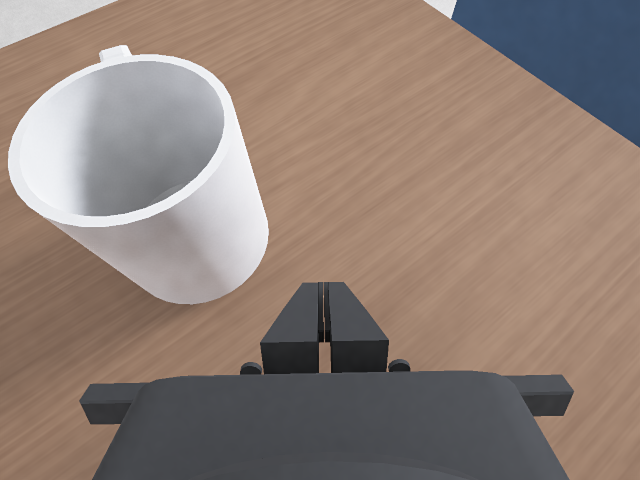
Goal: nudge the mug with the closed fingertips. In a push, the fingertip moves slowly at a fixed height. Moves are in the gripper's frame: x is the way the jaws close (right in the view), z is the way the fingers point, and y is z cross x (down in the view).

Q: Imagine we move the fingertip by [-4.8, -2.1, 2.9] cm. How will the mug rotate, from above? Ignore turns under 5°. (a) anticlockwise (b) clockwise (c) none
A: c
